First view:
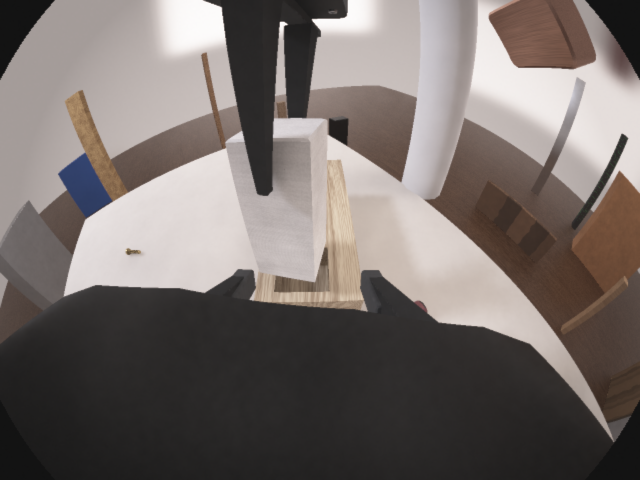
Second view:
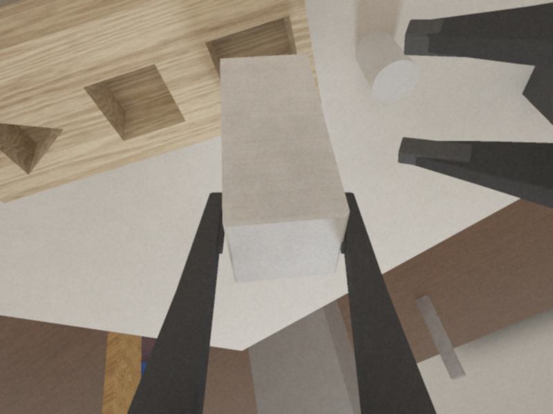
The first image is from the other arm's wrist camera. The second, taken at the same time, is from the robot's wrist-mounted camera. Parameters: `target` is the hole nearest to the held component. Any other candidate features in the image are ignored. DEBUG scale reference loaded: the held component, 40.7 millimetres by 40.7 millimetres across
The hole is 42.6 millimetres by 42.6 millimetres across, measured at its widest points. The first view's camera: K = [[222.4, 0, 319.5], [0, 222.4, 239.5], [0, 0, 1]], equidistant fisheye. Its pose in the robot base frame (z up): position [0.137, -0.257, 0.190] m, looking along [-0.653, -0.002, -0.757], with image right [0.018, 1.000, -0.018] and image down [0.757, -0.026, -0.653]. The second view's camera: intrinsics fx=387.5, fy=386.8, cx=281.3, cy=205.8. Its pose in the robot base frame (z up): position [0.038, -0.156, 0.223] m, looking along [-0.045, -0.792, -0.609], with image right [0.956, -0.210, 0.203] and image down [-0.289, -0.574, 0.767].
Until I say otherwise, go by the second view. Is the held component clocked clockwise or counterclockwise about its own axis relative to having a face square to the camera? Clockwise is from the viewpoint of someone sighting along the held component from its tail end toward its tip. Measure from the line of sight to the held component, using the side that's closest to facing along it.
clockwise
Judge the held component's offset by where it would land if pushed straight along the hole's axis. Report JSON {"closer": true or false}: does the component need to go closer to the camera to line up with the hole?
{"closer": true}
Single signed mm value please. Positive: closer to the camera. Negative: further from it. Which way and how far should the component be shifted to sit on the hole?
4.7
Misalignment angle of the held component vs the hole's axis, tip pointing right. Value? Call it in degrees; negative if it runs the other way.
5.5
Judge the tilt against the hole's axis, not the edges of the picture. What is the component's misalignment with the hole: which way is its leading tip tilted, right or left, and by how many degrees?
Right, 5.5 degrees
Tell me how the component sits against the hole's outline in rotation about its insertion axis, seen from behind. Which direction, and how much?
Clockwise, 12.5 degrees
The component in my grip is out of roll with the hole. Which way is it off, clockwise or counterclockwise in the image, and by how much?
Clockwise, by 12.5°.
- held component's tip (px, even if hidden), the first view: (294, 257)
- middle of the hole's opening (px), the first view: (302, 268)
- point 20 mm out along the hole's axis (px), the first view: (300, 253)
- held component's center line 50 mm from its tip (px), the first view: (287, 201)
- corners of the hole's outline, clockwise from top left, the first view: (278, 248), (327, 247), (329, 291), (273, 292)
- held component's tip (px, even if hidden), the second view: (265, 91)
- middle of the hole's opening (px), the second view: (258, 67)
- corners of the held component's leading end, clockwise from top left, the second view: (222, 59), (304, 54), (300, 118), (231, 123)
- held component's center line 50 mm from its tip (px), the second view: (274, 161)
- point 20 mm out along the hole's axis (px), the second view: (265, 89)
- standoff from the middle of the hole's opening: 15.4 mm
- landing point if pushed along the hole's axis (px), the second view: (259, 74)
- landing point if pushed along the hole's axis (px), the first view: (296, 268)
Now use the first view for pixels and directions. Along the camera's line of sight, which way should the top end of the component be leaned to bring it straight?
Toward the camera
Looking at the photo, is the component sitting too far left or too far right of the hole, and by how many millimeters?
Too far left, 4.5 mm
